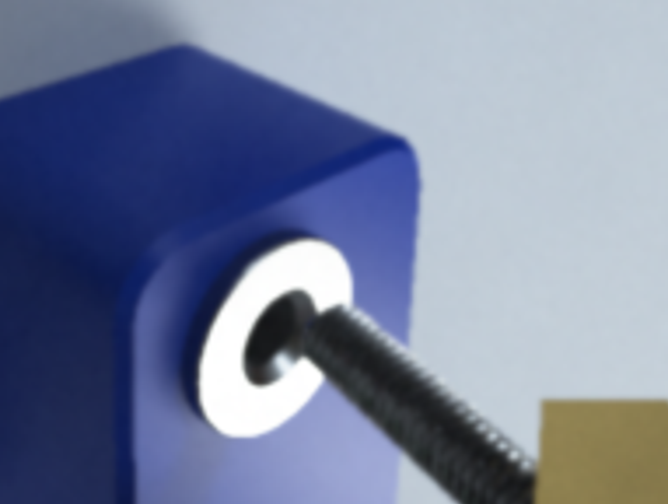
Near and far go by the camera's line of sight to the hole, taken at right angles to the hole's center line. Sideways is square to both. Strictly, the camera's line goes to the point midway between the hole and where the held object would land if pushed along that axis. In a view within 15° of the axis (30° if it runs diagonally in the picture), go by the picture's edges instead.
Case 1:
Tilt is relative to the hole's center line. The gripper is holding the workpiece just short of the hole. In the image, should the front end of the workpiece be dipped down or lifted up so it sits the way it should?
down
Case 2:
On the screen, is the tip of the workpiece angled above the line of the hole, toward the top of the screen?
Yes
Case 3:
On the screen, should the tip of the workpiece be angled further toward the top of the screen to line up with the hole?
No
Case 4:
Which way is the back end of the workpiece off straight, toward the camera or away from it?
Toward the camera, by 7.7°.
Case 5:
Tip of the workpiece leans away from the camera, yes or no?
Yes
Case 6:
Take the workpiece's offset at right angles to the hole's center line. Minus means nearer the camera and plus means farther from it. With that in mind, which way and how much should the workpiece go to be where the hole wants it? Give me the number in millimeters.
+3.6 mm
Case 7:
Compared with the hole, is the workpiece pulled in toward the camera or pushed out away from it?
Pulled in
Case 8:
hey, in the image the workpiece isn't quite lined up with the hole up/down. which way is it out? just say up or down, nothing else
up
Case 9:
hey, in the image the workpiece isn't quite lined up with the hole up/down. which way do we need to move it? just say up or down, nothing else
down
